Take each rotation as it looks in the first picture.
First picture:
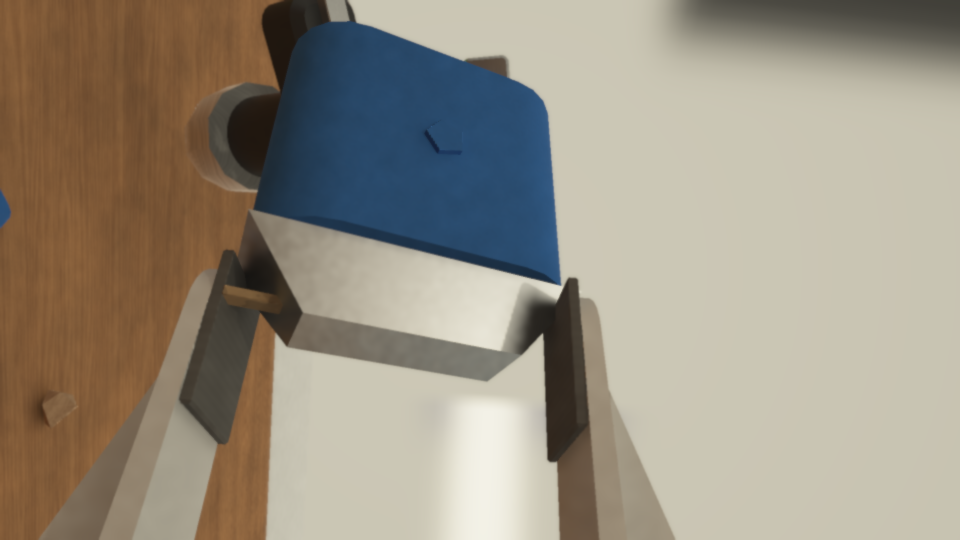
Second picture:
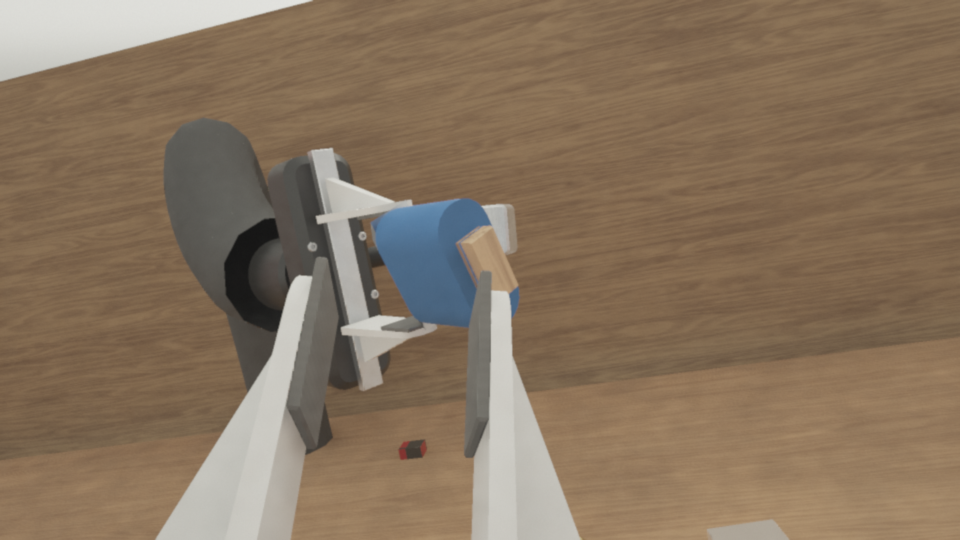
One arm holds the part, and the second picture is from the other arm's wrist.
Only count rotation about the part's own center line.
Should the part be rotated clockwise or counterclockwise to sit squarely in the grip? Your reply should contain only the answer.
counterclockwise
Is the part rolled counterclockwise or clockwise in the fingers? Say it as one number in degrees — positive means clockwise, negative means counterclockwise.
18.6
